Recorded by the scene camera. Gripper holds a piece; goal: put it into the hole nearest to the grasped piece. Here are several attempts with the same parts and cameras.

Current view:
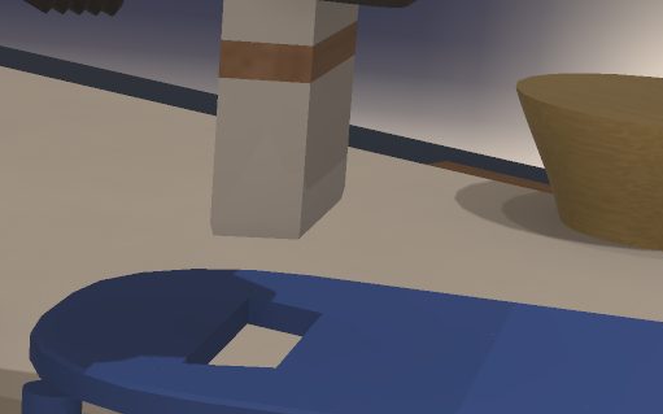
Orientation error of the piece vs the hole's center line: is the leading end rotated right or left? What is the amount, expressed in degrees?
1° right
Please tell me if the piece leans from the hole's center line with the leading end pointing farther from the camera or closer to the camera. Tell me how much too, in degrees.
0°
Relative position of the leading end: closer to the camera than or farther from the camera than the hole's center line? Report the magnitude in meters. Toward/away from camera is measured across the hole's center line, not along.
0.002 m closer
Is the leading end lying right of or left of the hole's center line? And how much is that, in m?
0.001 m right
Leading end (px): [283, 214]
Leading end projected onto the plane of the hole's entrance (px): [273, 340]
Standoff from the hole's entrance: 0.012 m

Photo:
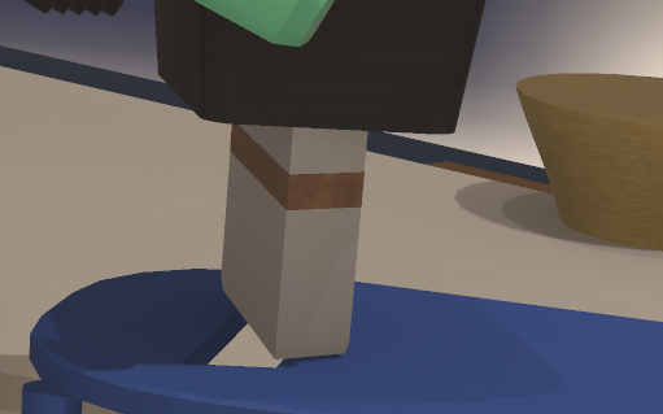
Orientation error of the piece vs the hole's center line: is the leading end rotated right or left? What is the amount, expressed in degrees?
0°
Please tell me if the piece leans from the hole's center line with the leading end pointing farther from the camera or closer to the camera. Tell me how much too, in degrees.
0°
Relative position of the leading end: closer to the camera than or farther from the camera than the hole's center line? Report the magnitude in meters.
0.002 m farther
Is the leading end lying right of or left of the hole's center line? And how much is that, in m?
0.002 m right
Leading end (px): [284, 323]
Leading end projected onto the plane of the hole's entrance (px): [283, 328]
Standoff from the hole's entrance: 0.000 m

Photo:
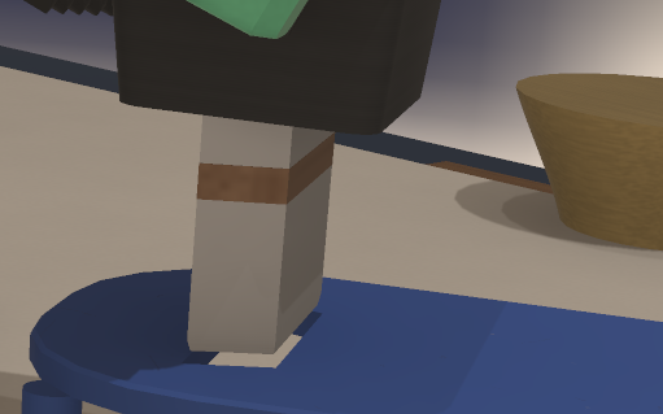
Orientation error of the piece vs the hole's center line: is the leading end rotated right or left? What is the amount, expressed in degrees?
0°
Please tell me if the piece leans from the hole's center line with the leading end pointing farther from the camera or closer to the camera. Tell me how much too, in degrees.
0°
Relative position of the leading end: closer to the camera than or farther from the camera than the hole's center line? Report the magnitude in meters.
0.000 m
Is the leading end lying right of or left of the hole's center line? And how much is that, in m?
0.000 m
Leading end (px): [259, 323]
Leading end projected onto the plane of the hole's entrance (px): [258, 333]
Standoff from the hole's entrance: 0.001 m

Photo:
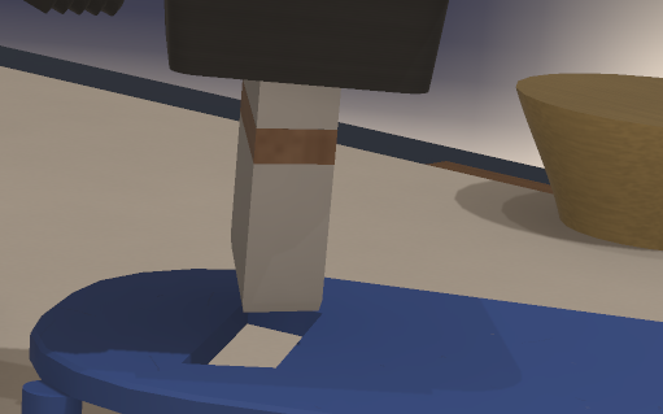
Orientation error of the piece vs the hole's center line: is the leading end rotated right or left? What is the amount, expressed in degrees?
0°
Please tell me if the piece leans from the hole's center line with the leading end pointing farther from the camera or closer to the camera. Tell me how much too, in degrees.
0°
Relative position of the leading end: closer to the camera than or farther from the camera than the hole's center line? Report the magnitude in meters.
0.006 m farther
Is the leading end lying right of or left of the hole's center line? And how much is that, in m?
0.001 m right
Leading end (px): [274, 281]
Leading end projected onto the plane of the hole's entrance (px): [271, 318]
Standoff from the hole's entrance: 0.004 m

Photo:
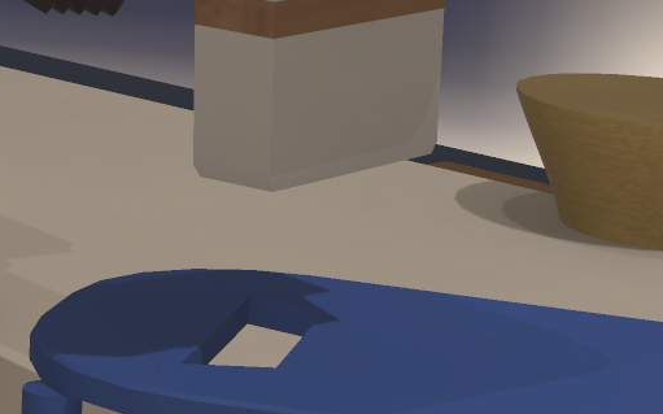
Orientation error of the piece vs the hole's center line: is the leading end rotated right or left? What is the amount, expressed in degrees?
3° right
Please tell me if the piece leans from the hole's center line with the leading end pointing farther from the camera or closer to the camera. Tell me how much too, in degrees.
7° farther
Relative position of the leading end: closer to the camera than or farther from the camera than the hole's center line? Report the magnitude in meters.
0.001 m closer
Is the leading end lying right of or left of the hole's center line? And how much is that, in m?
0.005 m right
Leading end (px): [328, 162]
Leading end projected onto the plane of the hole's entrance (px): [312, 341]
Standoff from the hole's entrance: 0.016 m

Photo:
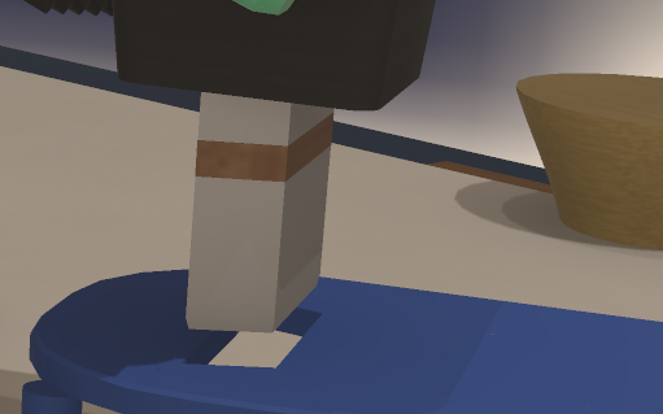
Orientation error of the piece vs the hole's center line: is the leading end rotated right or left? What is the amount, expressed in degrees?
0°
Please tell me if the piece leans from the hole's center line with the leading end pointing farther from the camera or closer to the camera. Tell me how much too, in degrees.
0°
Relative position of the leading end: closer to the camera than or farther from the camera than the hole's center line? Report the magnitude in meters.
0.000 m
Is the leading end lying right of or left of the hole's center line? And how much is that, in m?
0.000 m
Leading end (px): [258, 303]
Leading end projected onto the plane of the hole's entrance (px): [256, 333]
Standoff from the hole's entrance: 0.003 m
